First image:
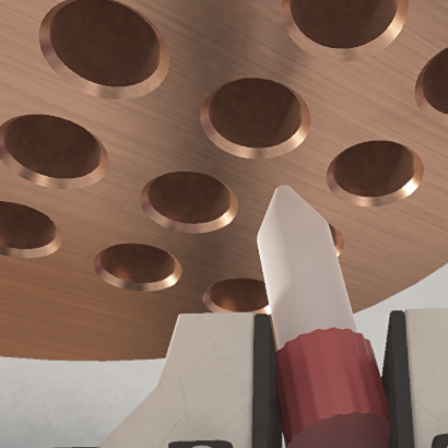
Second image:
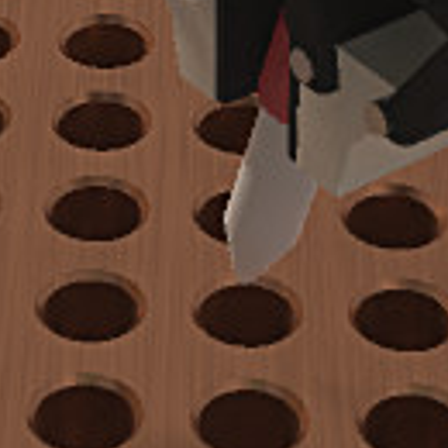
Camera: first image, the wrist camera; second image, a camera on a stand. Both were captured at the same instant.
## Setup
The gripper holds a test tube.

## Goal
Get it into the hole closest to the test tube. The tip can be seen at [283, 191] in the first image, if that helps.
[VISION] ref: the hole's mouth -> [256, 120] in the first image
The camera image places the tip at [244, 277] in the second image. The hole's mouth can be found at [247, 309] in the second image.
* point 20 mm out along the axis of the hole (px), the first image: [258, 218]
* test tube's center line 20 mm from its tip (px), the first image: [304, 282]
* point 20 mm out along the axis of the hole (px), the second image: [254, 211]
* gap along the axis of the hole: 11.5 mm
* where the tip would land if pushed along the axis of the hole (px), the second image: [239, 332]
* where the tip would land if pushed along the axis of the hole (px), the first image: [281, 138]
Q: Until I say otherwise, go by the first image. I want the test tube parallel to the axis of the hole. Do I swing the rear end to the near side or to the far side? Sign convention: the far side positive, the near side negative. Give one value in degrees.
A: 9
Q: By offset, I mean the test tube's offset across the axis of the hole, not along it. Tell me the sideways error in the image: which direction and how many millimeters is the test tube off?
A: Right, 4.1 mm
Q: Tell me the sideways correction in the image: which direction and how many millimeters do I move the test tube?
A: Left, 4.1 mm
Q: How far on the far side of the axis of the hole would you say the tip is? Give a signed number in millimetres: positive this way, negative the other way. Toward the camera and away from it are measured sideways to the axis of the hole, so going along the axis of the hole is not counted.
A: 4.0
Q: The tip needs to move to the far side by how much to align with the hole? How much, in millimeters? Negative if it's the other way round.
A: -4.0
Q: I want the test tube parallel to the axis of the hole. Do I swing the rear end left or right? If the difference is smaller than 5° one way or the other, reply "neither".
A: left
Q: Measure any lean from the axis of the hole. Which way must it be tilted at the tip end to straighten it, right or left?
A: right
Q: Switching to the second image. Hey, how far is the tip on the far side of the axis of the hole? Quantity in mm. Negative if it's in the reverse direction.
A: -5.7
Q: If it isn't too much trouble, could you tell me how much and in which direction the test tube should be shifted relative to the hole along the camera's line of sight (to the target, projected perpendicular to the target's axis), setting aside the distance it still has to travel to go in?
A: 5.7 mm away from the camera
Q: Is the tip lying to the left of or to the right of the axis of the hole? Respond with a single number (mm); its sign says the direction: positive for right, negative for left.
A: -0.9
